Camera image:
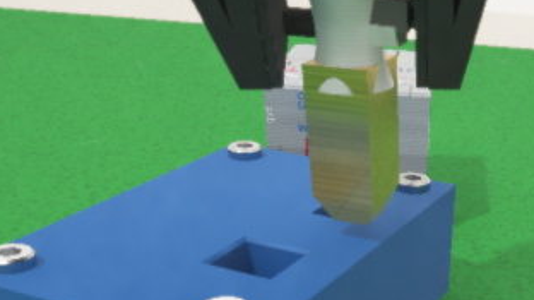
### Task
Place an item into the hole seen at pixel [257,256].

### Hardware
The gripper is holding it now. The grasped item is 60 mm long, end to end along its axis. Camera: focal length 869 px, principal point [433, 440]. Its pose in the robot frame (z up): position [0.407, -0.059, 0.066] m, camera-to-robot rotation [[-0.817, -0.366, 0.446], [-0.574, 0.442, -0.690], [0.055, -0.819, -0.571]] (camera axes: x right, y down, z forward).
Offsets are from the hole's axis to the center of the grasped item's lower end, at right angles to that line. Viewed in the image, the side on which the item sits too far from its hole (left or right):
Right
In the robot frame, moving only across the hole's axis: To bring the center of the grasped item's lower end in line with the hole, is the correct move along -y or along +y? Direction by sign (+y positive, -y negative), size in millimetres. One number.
14.8
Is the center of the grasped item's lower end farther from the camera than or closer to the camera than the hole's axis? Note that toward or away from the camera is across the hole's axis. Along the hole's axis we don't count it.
Farther
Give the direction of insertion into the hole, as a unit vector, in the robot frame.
[0.00, 0.00, -1.00]
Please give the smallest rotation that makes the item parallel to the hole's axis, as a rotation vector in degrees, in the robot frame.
[3, -2, 0]
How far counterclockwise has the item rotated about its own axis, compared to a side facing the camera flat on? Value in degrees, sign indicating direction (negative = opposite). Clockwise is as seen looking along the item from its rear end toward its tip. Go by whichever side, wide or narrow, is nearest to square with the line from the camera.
-27
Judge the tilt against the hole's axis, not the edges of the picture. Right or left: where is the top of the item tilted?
left
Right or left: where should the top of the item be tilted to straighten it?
right
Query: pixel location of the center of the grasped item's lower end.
[358, 216]
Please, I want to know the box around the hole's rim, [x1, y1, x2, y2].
[206, 237, 306, 277]
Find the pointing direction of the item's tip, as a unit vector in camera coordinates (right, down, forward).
[0.00, 0.81, 0.59]
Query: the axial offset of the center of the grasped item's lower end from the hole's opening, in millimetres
2.9 mm
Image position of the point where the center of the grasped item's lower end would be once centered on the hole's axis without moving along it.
[255, 235]
